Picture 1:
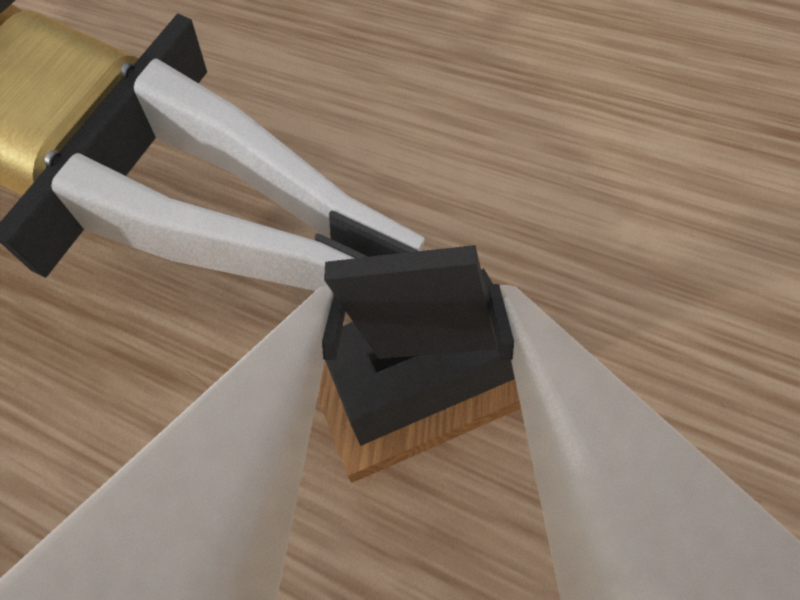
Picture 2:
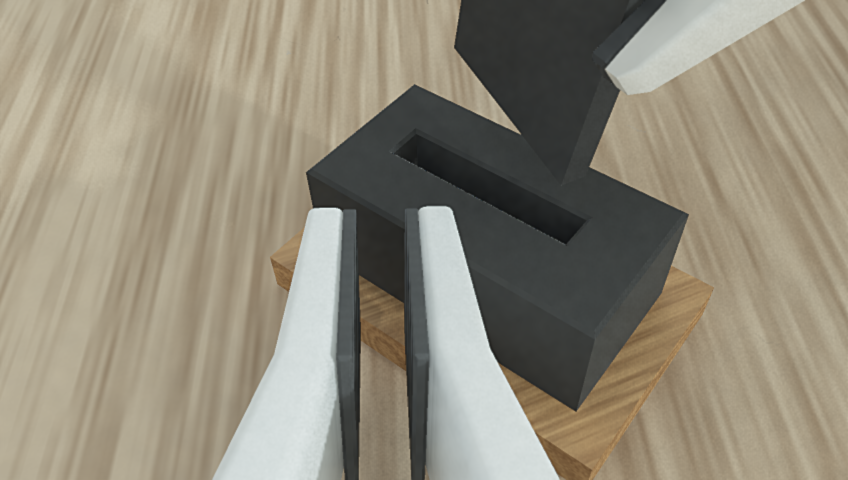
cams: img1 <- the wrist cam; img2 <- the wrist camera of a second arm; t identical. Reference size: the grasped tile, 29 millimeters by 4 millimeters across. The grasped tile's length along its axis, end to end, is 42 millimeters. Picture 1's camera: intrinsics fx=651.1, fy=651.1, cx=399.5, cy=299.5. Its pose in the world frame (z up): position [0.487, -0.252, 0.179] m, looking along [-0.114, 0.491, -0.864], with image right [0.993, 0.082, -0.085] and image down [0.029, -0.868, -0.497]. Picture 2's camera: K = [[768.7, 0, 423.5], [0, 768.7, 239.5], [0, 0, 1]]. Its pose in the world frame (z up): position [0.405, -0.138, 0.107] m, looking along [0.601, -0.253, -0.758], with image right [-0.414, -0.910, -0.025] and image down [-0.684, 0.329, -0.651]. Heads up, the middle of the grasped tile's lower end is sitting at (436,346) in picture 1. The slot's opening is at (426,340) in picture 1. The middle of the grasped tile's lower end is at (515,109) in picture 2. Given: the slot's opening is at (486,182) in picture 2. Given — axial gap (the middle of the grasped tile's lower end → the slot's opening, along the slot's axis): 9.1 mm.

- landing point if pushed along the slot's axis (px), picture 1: (438,362)
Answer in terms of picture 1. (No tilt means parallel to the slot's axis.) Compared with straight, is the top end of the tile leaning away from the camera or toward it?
Toward
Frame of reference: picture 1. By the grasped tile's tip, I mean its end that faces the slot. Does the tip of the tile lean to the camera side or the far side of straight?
It leans to the far side, by 2°.
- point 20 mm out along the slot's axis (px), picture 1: (422,302)
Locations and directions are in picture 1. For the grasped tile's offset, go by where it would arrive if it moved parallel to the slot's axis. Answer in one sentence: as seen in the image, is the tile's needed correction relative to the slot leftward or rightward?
Its needed correction is leftward.
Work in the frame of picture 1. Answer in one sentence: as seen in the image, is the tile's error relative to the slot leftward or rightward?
Its error is rightward.
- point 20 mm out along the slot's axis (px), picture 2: (491,71)
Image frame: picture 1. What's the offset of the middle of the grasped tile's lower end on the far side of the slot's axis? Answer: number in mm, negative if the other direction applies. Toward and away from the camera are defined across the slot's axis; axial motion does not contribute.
-7
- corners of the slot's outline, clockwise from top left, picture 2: (393,150), (416,131), (587,217), (566,242)
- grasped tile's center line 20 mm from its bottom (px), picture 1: (420,311)
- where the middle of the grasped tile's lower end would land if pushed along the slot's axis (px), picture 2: (511,156)
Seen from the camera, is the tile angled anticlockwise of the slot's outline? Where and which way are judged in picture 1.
No
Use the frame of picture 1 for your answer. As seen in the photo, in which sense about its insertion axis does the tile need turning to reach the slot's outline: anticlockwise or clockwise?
anticlockwise
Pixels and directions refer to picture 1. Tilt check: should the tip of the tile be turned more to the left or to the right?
left
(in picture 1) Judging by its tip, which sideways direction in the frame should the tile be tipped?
Left
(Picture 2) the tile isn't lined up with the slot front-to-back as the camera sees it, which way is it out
back, away from the camera
